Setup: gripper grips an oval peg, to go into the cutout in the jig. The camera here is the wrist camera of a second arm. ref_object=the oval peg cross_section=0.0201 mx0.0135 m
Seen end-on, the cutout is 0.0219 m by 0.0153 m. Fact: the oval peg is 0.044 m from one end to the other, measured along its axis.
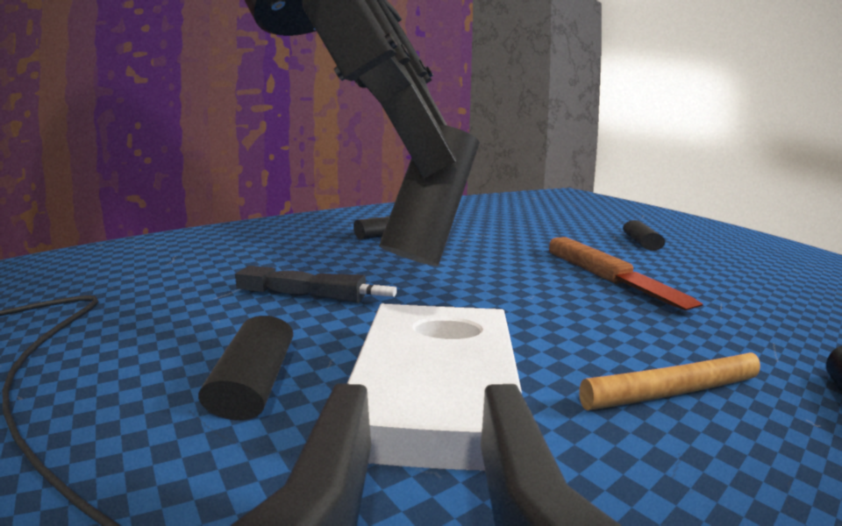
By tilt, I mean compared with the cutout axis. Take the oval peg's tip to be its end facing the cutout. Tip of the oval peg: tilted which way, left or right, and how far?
17° to the left
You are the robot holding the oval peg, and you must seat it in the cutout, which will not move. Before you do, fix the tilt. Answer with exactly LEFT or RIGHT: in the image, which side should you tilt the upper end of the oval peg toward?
LEFT
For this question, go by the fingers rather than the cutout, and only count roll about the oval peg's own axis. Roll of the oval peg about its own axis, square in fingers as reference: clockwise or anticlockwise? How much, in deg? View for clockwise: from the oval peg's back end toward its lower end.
Clockwise, 4°
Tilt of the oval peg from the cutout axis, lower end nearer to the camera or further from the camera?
Nearer
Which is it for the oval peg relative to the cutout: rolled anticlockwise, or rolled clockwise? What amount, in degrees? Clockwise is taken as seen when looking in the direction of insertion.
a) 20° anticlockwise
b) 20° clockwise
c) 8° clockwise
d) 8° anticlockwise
c
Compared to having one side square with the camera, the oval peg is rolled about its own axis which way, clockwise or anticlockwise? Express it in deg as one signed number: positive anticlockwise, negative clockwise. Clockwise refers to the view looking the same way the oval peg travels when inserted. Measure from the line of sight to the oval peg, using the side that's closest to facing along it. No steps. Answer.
-12
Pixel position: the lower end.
(408, 255)
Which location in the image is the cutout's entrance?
(447, 327)
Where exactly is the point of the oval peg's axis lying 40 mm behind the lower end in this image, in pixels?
(447, 144)
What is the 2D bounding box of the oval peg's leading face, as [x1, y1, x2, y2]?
[378, 245, 438, 266]
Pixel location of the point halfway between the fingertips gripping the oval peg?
(445, 167)
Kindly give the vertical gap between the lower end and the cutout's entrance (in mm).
24.6 mm
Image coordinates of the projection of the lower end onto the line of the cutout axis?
(451, 256)
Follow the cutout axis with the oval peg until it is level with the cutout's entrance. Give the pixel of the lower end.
(407, 326)
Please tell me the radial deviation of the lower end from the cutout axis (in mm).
13.4 mm
